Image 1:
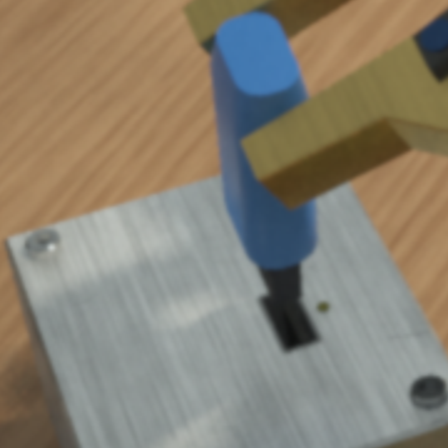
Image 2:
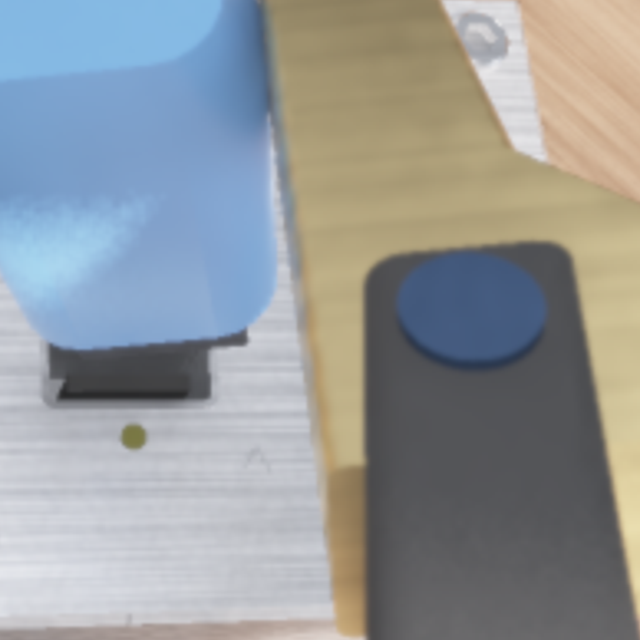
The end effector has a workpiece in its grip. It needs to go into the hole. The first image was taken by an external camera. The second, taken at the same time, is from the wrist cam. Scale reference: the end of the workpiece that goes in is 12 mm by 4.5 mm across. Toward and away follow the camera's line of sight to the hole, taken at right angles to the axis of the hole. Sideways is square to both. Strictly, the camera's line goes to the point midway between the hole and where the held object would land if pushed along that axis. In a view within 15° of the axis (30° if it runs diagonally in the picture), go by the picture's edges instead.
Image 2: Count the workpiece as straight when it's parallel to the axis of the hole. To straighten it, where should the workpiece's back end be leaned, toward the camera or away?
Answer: It should be leaned away from the camera.
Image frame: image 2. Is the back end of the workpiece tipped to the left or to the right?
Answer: left
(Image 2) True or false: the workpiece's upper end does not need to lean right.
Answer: false
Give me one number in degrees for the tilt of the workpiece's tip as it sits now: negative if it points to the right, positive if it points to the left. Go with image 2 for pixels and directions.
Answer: -13°
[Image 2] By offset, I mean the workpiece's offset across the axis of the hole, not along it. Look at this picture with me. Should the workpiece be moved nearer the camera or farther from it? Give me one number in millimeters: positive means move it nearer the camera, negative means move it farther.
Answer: +1 mm
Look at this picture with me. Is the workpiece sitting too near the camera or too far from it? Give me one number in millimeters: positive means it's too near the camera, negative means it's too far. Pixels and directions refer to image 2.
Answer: -1 mm
